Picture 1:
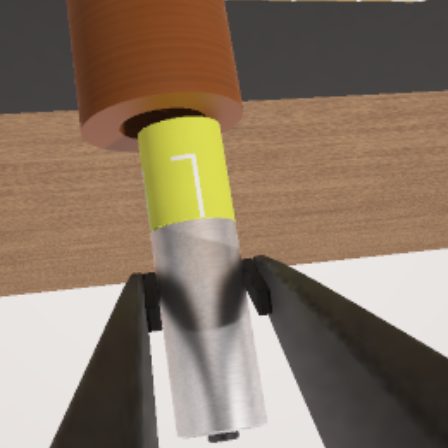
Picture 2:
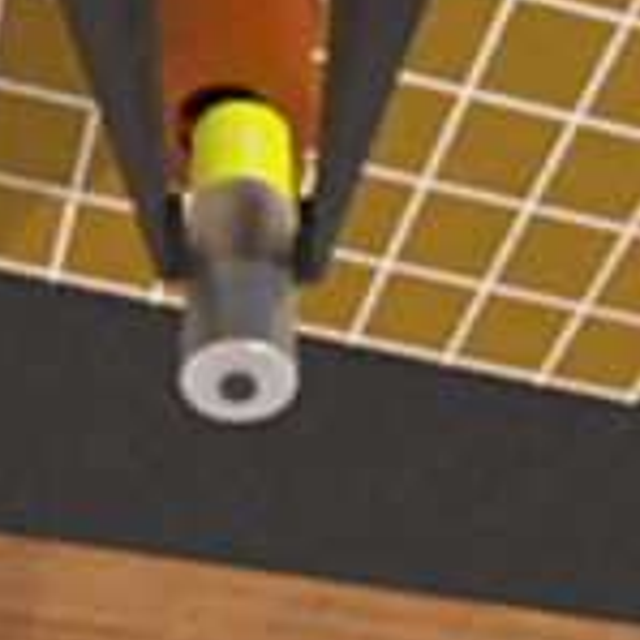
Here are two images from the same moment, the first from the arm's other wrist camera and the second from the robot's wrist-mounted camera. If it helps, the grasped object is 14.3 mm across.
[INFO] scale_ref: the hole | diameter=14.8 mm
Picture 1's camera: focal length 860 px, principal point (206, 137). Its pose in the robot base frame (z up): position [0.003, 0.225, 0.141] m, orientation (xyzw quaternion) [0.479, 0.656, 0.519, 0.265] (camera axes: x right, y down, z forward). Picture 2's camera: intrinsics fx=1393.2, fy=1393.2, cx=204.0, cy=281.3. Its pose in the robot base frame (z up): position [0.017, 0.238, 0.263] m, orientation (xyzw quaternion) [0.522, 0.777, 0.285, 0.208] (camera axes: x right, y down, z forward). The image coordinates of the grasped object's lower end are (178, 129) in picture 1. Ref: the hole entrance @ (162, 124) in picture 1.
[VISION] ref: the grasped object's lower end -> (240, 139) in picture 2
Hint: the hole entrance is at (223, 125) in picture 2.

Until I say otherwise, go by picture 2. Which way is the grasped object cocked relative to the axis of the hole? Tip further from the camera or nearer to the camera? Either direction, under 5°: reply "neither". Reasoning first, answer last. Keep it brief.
If it were straight, the grasped object would be seen about 35° from end-on
It's seen about 37° from end-on
Its back end leans 37 - 35 = 2° further from the camera, so its tip points nearer to the camera
So: neither

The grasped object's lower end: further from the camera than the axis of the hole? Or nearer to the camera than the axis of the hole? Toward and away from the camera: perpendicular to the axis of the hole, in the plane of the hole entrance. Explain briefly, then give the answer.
Picture 2: tip at (240, 139), hole at (223, 125)
Picture 1: tip at (178, 129), hole at (162, 124)
Let g be the gap along the axis, d the offset away from picture 2's camera, and s the offset to the right in picture 2
s ≈ 2.6 mm
In picture 2 it looks 2.1 mm out along the axis: 0.57 g + 0.82 d - 0.01 s = 2.1
In picture 1 it looks 1.2 mm out along the axis: 0.94 g + 0.34 d + 0.01 s = 1.2
Solving: g = 0.4 mm, d = 2.3 mm
So: Further
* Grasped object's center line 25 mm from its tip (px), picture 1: (199, 272)
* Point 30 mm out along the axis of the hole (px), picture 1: (187, 300)
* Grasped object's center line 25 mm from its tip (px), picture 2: (239, 250)
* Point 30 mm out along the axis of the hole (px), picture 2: (220, 254)
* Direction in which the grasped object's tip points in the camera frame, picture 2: [0.03, -0.68, 0.73]
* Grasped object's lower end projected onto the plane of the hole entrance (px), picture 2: (240, 138)
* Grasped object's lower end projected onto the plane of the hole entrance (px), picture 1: (178, 127)
